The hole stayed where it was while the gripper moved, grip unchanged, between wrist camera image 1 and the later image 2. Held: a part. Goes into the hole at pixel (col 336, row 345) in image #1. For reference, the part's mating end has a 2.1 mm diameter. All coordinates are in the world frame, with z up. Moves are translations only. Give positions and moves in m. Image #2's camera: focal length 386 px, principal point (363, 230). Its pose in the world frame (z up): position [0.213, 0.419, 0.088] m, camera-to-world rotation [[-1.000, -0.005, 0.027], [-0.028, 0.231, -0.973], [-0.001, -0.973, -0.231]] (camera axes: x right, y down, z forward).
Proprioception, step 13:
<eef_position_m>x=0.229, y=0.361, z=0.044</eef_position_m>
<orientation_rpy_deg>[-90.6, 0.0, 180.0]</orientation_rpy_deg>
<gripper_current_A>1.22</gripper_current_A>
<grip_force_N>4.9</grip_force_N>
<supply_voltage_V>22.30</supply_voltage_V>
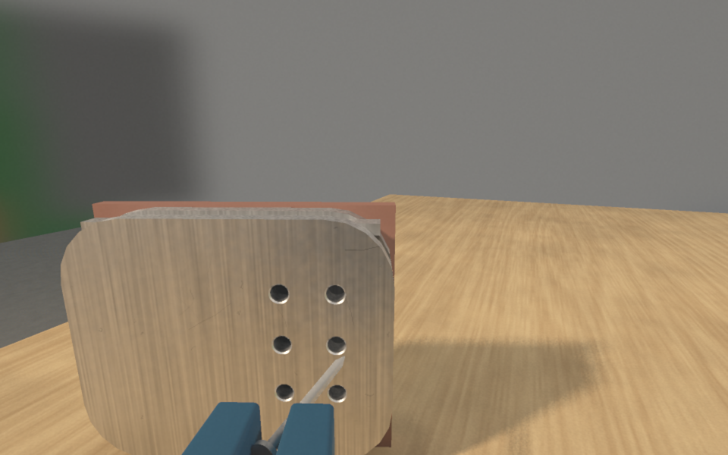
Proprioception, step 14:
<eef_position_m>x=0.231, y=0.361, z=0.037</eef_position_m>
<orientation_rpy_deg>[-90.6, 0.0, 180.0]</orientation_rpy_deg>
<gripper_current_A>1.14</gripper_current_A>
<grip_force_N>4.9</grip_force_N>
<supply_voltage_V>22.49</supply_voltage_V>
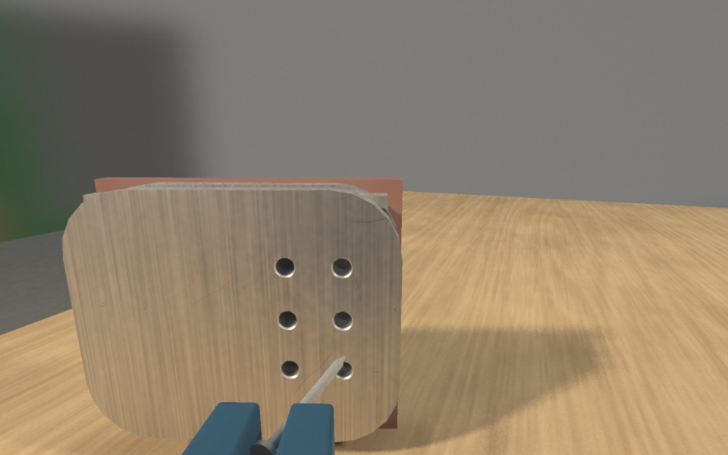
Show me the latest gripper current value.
1.14 A
